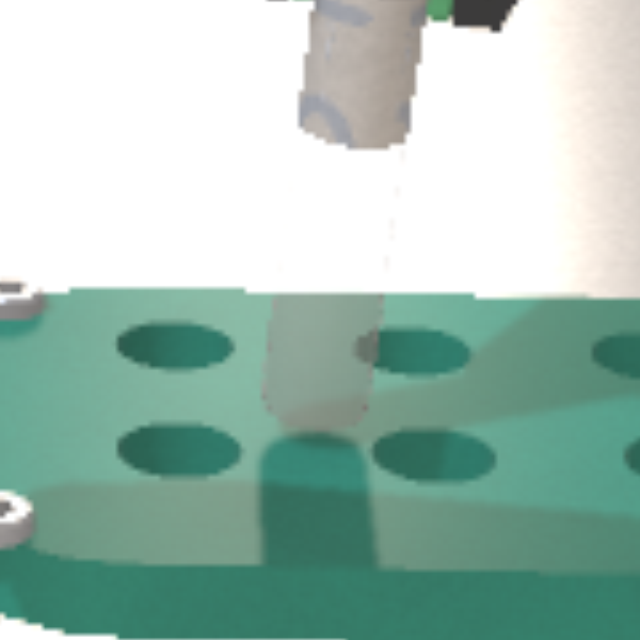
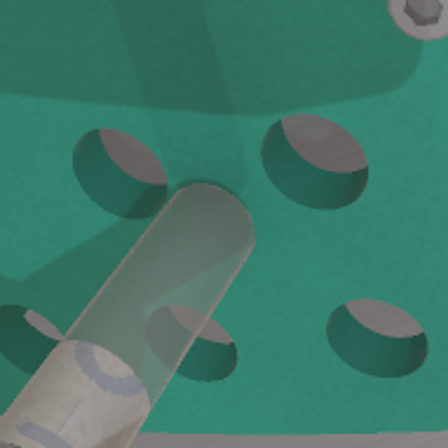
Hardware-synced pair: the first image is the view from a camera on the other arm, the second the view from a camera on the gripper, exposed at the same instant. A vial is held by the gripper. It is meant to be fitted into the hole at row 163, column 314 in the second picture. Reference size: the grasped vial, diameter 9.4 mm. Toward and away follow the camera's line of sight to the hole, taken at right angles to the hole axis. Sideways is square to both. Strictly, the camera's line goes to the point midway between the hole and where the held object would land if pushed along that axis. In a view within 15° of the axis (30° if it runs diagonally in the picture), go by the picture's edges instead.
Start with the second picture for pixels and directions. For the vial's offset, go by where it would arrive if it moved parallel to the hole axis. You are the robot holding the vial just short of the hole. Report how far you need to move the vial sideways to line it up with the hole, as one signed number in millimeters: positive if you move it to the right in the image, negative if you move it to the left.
+6 mm

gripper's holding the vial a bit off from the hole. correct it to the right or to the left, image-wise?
to the right

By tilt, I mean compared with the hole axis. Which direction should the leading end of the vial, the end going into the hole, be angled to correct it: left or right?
left

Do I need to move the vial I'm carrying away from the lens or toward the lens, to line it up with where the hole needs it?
I need to move it toward the lens.

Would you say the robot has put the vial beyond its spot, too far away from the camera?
Yes

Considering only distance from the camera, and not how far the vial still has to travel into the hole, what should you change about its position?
Move it closer to the camera
